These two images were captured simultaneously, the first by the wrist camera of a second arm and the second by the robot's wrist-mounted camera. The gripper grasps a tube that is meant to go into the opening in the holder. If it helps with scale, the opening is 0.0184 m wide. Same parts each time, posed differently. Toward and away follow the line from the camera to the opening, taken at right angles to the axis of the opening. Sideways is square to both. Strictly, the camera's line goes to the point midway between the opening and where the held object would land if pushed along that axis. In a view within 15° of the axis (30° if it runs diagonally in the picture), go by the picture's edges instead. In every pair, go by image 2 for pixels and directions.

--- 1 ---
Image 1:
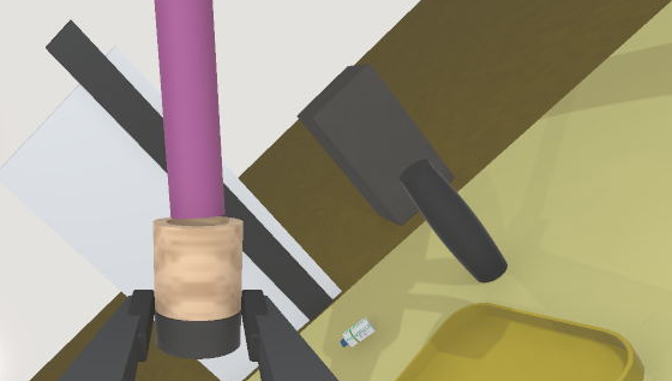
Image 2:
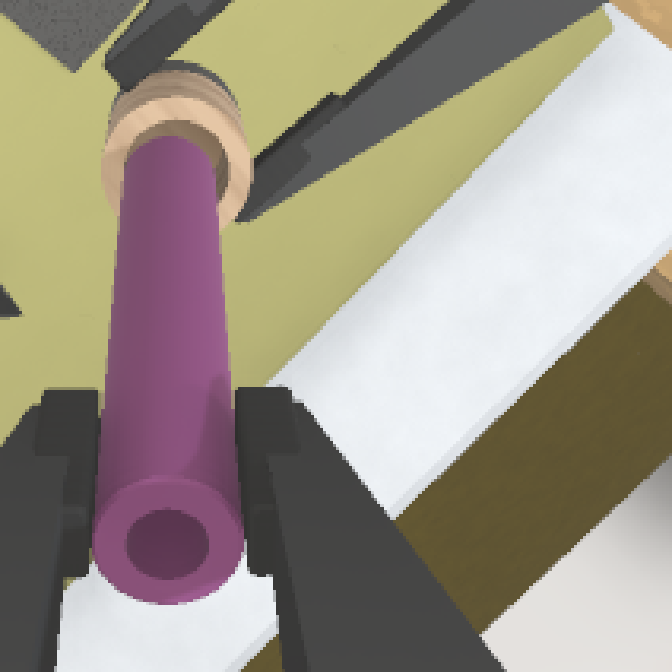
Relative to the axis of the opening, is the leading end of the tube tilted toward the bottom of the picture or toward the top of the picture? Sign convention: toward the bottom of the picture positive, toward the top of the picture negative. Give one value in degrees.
-5

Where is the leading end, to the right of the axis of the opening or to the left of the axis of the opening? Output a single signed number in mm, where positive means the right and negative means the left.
-1.3

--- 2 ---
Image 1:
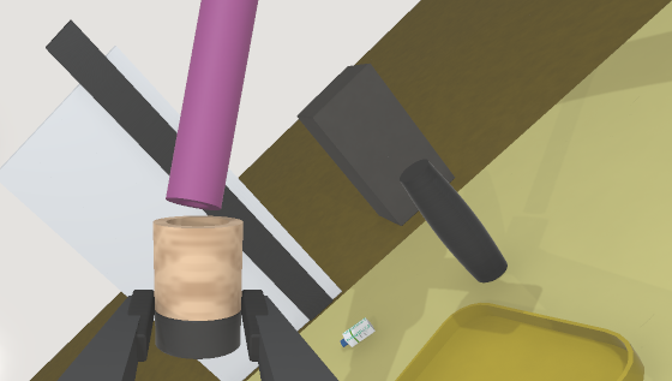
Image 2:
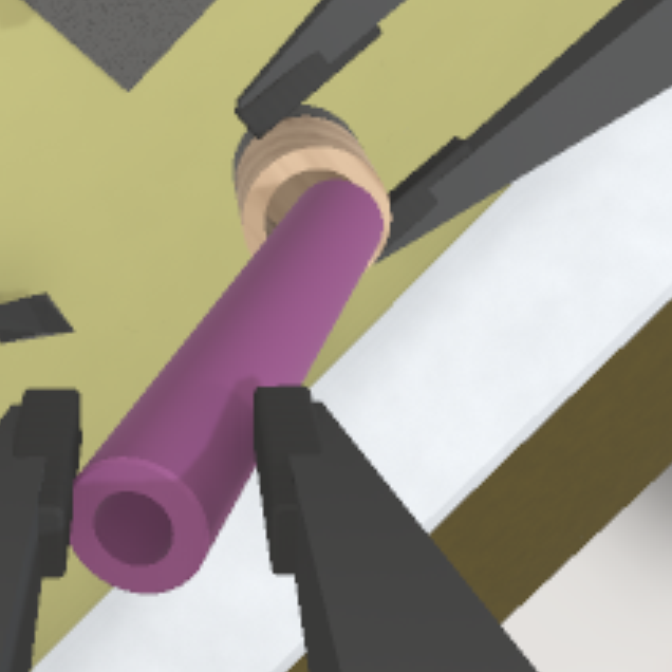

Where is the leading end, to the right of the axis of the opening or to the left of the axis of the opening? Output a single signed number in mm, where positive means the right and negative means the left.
3.0

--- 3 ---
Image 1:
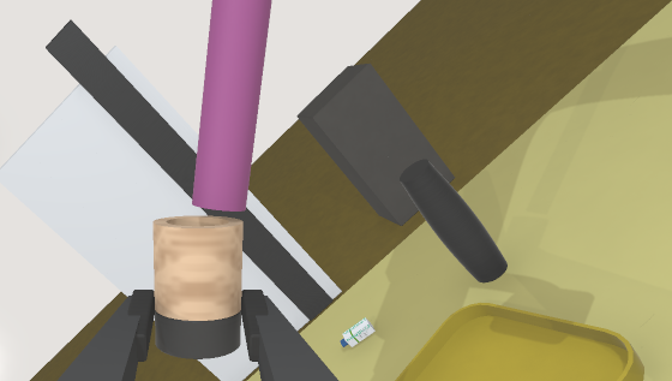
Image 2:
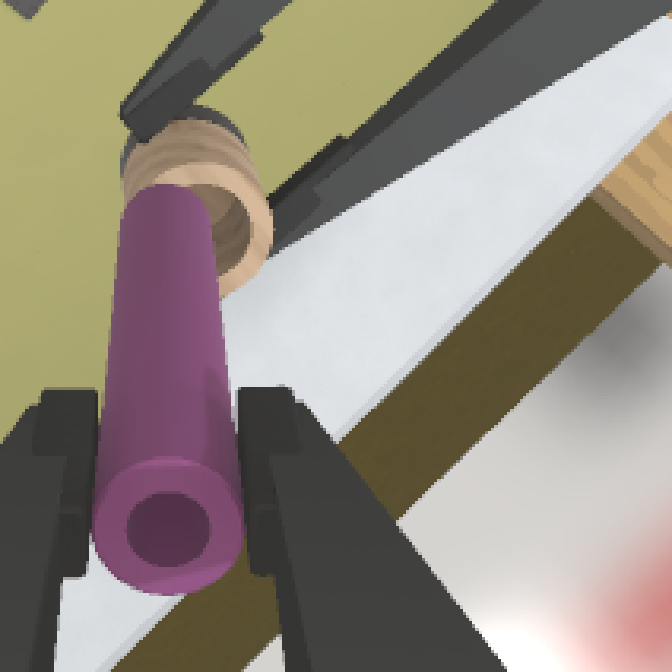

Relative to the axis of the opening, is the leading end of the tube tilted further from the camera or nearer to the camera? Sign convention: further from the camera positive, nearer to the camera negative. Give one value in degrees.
5

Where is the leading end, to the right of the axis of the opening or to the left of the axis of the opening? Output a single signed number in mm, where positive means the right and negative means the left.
-5.8

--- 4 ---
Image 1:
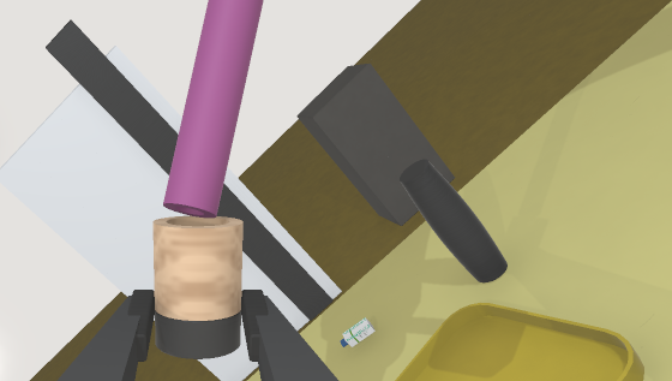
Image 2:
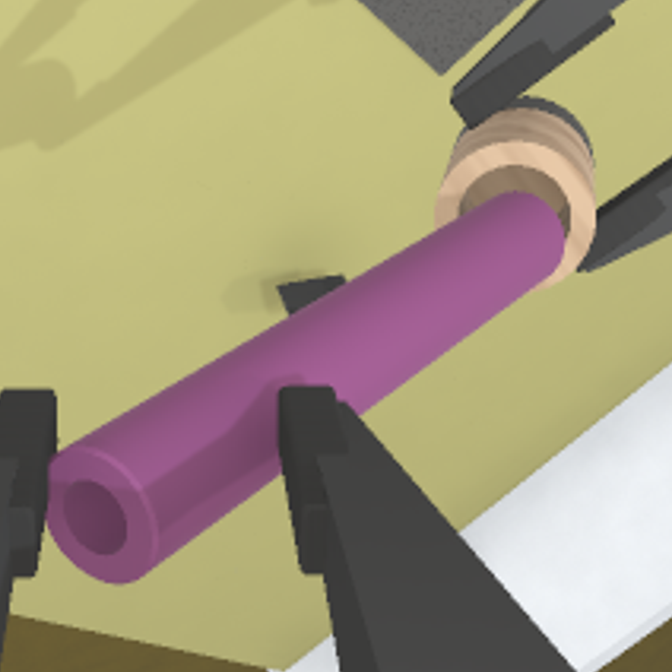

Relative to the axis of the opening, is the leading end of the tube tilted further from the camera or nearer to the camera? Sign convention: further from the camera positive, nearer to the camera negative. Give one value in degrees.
-2

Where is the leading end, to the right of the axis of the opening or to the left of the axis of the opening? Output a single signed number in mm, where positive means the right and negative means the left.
1.1
